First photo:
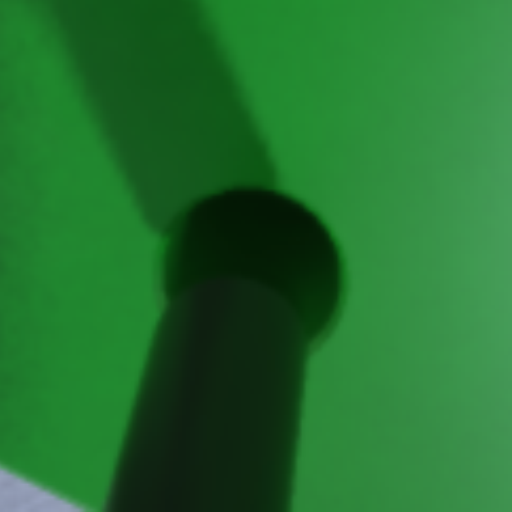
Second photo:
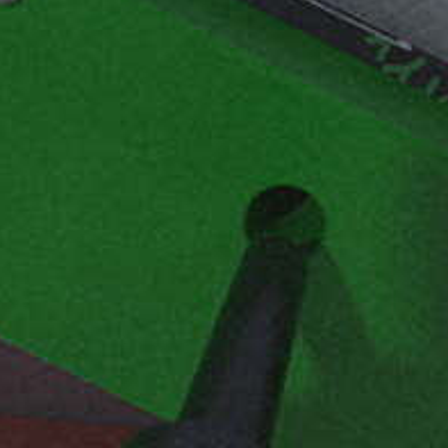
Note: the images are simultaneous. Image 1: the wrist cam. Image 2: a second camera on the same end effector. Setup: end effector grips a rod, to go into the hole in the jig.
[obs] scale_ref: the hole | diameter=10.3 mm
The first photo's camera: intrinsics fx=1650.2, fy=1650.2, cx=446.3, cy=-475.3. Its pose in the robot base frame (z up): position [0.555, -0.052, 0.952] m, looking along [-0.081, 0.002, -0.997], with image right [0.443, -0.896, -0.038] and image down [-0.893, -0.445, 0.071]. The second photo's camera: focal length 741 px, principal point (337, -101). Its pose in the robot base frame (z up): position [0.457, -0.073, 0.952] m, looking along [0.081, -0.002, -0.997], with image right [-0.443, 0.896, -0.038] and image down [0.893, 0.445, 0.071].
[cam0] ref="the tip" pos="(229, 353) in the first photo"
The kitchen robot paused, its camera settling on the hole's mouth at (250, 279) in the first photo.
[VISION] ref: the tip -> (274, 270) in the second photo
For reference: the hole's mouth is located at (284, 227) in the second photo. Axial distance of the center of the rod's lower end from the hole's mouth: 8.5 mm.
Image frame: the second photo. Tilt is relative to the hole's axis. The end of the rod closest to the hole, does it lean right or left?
It leans right.
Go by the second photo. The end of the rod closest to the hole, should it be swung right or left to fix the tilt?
It should be swung left.
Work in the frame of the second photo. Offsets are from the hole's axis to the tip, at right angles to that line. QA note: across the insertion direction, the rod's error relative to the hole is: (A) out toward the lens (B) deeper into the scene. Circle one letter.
B
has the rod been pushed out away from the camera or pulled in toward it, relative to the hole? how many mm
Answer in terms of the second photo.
pushed out away from the camera, 1 mm
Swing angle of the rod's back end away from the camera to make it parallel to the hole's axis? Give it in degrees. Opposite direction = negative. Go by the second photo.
-1
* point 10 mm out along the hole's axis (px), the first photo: (219, 383)
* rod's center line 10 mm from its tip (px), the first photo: (204, 477)
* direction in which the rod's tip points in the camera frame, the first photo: [-0.02, -0.06, 1.00]
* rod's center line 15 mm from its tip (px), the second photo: (245, 361)
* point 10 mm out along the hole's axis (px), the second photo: (274, 272)
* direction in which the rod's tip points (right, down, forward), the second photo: [0.10, -0.08, 0.99]
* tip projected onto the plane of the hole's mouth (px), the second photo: (282, 232)
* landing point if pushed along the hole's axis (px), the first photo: (254, 268)
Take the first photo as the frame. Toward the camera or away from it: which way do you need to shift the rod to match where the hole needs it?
Away
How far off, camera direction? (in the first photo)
1 mm too close to the camera.
